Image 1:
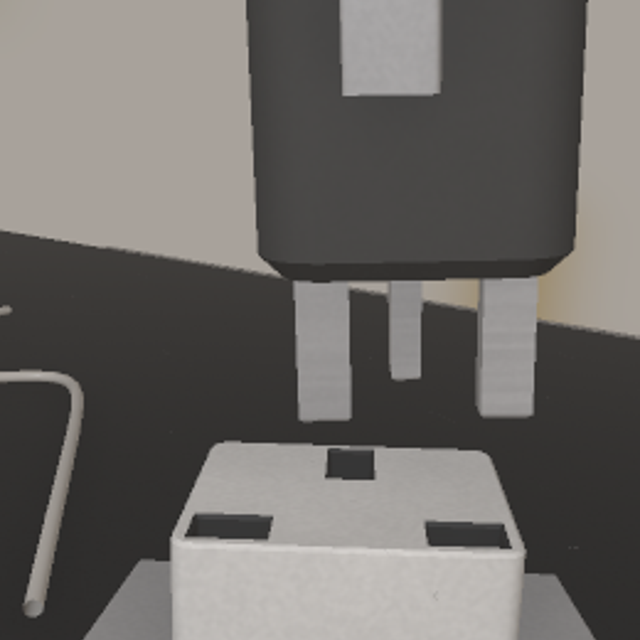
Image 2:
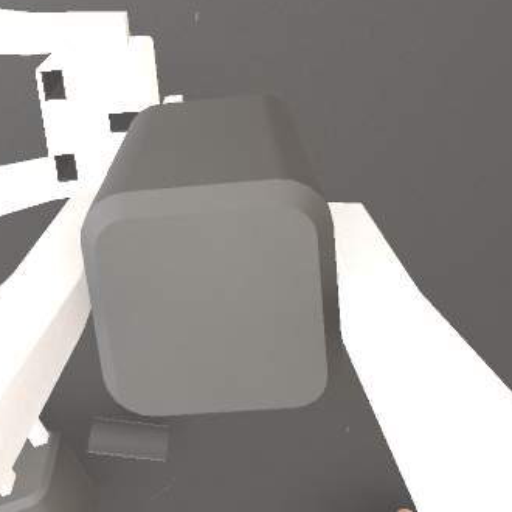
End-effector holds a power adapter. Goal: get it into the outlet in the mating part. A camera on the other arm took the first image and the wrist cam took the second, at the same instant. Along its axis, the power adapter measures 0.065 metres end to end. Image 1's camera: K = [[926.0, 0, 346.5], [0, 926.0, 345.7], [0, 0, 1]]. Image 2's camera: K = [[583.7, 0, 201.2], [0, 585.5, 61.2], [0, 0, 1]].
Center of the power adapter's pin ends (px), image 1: (408, 389)
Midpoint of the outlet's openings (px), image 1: (349, 490)
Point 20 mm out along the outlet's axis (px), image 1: (356, 299)
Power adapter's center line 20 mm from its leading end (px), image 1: (408, 240)
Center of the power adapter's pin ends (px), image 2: (218, 146)
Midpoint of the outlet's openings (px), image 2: (98, 124)
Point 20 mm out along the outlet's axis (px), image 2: (83, 158)
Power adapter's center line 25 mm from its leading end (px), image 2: (217, 190)
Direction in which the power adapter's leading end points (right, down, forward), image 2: [0.04, -0.22, 0.98]
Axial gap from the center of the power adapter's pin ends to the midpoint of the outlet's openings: 2.3 mm
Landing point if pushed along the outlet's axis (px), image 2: (218, 142)
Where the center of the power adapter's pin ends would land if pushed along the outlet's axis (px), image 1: (407, 405)

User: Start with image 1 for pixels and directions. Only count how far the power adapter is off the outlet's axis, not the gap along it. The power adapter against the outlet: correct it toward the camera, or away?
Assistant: toward the camera

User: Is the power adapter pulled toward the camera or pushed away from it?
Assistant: pushed

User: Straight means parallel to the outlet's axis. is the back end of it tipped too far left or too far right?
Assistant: left

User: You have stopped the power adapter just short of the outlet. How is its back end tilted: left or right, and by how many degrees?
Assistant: Left, 3°

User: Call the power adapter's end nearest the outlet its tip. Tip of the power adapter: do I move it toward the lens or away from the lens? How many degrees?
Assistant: Toward the lens, 3°

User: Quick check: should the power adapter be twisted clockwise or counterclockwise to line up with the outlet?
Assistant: clockwise

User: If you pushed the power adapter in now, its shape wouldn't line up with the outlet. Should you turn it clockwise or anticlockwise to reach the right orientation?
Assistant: Turn it clockwise.
